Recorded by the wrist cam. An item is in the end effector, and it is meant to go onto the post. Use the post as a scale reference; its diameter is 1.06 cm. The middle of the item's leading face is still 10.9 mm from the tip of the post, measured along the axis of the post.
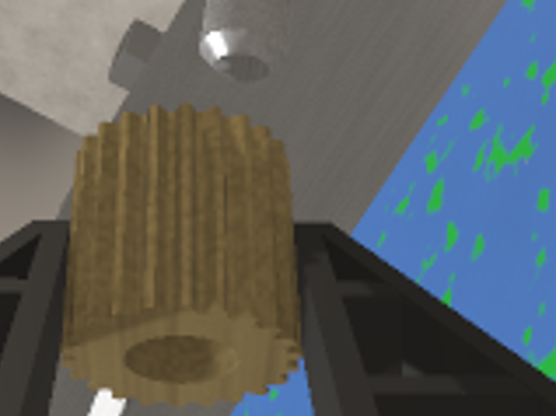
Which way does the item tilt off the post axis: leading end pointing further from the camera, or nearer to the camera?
Further

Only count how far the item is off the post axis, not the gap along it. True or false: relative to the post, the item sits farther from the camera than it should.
True

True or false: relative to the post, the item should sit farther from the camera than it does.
False

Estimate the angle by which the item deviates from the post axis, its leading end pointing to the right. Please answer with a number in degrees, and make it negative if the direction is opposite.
-7.7

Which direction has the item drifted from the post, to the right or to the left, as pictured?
It has drifted to the left.
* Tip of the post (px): [241, 67]
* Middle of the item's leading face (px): [181, 163]
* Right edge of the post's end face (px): [268, 72]
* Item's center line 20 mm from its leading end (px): [181, 339]
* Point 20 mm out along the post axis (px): [221, 232]
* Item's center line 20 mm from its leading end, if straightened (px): [154, 343]
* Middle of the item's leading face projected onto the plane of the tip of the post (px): [194, 78]
